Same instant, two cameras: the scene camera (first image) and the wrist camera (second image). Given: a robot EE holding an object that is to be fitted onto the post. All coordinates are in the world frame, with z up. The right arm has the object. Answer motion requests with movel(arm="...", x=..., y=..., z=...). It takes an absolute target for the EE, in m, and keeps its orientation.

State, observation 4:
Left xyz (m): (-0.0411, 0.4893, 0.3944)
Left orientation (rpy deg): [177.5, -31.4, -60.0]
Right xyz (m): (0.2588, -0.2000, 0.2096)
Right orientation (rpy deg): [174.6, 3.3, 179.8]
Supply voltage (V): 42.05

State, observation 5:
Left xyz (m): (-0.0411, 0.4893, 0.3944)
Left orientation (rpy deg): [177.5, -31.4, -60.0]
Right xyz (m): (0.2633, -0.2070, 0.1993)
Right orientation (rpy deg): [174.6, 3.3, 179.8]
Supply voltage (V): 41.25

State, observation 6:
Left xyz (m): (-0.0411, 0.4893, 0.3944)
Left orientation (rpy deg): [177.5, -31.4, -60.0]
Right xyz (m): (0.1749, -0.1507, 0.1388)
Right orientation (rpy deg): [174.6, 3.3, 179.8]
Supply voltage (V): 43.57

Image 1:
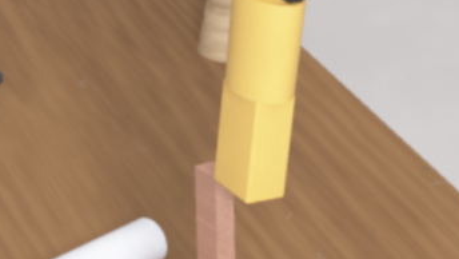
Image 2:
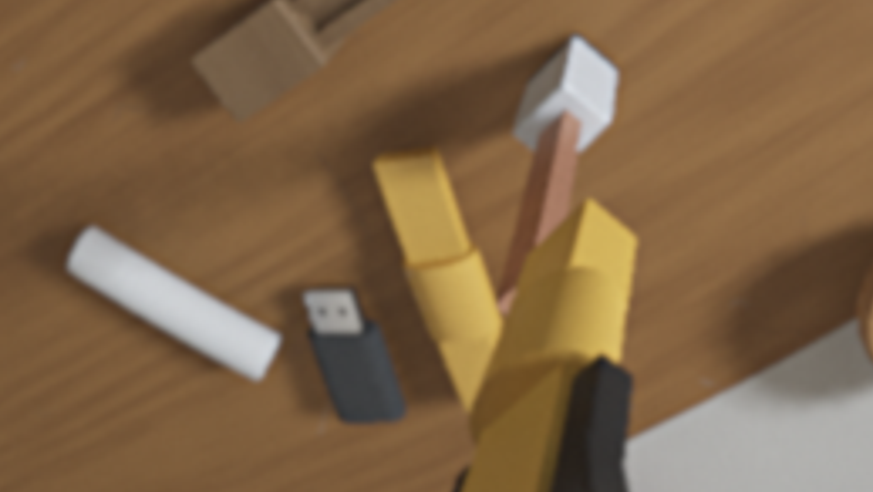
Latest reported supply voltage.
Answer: 43.57 V

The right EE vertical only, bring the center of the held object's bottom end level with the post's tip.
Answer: movel(arm="right", x=0.1749, y=-0.1507, z=0.1379)
